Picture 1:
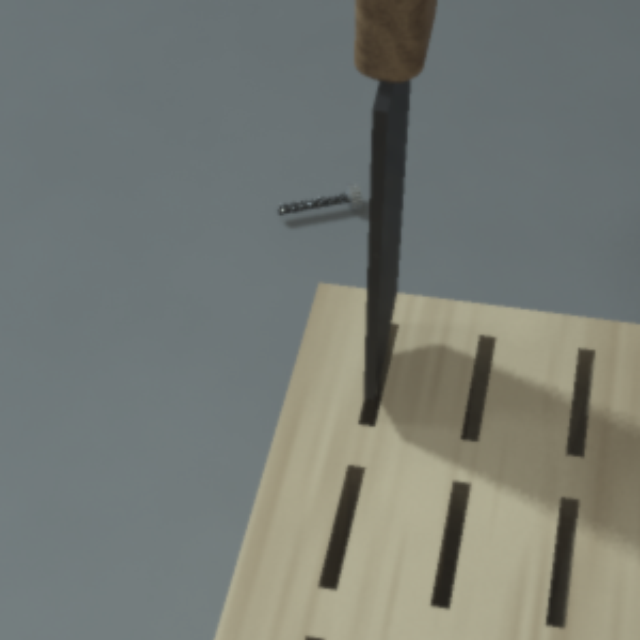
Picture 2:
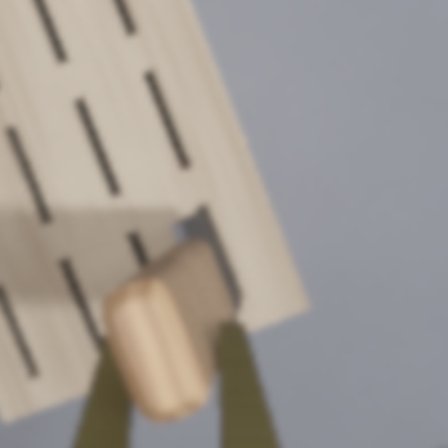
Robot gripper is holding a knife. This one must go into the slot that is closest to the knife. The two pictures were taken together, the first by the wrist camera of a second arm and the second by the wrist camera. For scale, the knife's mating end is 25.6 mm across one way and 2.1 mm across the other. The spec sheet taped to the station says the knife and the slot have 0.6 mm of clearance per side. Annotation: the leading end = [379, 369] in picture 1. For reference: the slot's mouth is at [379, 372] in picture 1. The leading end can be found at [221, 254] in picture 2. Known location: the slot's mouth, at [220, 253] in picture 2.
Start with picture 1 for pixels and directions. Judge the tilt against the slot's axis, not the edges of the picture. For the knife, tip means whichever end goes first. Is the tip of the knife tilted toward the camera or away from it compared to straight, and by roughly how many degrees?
Away from the camera, 6°
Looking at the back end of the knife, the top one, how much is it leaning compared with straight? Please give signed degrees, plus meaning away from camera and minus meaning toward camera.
-6°
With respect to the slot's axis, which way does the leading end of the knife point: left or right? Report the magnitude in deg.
0°
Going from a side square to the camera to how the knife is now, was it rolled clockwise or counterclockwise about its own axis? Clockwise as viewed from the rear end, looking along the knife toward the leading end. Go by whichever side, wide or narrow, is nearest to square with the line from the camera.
Clockwise
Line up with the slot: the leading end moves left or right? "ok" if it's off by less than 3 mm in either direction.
ok
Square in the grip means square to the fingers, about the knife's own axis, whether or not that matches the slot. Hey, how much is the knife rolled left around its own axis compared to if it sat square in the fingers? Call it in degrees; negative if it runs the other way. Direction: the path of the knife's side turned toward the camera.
-22
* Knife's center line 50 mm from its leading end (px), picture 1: [389, 174]
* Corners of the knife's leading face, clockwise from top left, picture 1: [380, 349], [386, 350], [378, 388], [372, 388]
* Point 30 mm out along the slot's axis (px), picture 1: [383, 253]
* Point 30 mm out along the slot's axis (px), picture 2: [220, 274]
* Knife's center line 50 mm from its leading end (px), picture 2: [208, 273]
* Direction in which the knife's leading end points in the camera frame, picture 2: [0.09, -0.02, 1.00]
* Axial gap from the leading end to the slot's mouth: 0.6 mm
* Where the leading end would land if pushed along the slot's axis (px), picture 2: [221, 254]
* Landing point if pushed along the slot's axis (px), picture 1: [379, 371]
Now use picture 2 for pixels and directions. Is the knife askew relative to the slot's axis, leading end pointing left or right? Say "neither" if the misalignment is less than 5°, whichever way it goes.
neither
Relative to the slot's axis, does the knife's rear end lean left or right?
Left
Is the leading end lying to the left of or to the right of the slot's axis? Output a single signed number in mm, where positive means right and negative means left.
0.1
